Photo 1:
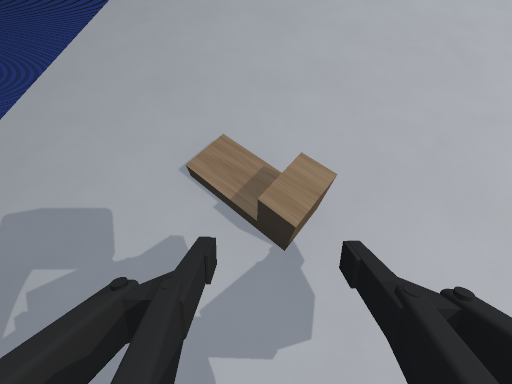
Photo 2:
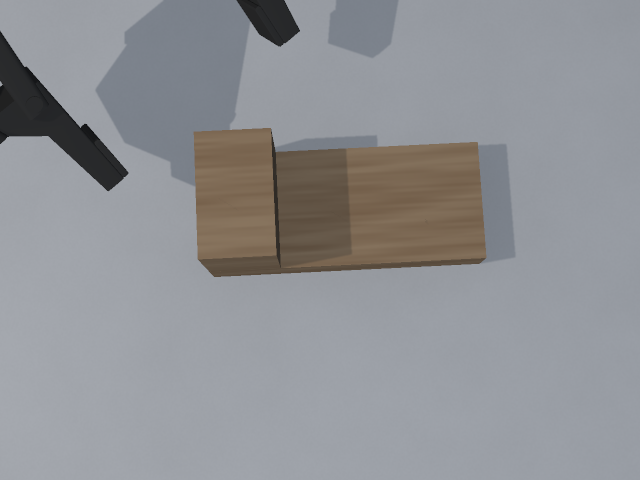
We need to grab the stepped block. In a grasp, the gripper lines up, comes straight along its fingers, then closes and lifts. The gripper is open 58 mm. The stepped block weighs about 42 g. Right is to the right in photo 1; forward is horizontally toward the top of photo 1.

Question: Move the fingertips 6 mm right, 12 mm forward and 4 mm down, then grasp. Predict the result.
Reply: It slips out as the fingers close.

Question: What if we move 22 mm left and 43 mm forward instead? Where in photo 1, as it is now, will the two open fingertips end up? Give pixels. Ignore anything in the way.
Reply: (184, 174) and (287, 176)

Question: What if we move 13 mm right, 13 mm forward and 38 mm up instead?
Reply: (239, 185) and (407, 189)

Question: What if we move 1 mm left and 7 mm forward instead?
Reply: (216, 236) and (336, 239)

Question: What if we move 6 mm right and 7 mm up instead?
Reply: (227, 247) and (358, 250)

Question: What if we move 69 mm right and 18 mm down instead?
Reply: (349, 259) and (457, 262)

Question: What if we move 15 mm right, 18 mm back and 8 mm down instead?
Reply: (248, 295) and (374, 299)
